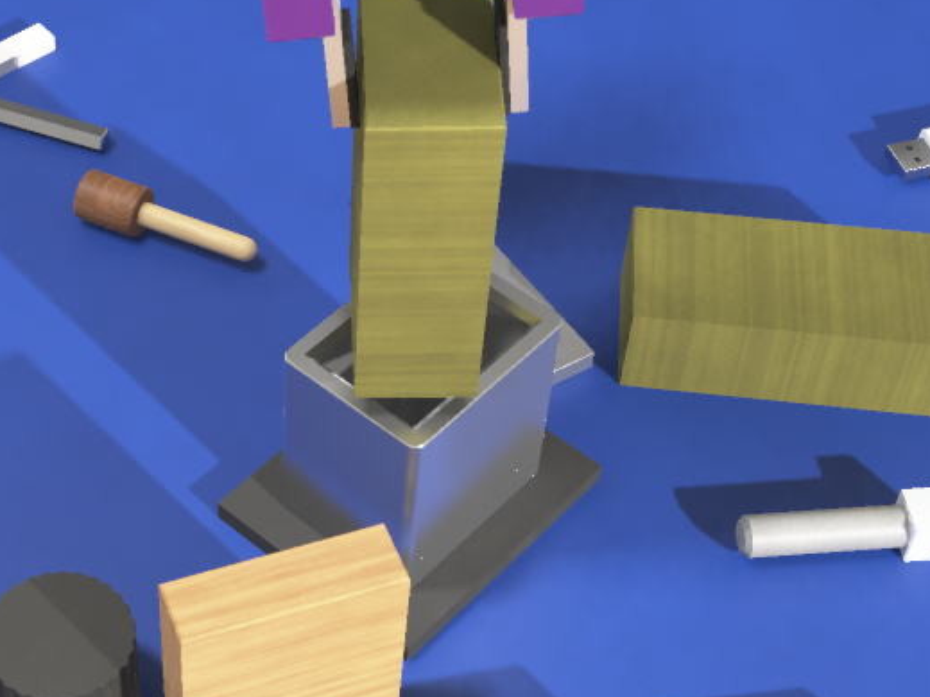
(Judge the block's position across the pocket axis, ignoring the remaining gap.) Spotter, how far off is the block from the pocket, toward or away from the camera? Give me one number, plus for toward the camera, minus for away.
+4.3 mm

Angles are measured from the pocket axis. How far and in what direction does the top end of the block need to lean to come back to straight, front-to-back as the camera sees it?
2° away from the camera

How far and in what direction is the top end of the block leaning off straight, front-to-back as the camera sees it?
2° toward the camera

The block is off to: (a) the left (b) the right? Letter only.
a

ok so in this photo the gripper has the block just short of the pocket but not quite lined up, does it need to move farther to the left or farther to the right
farther to the right

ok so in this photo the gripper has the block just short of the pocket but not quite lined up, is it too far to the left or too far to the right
too far to the left

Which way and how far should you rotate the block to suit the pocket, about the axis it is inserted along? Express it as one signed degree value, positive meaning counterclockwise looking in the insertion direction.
-43°

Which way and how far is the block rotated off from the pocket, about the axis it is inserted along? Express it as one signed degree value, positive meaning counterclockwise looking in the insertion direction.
+43°

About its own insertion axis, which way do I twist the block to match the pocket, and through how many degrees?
Clockwise, through 43 degrees.
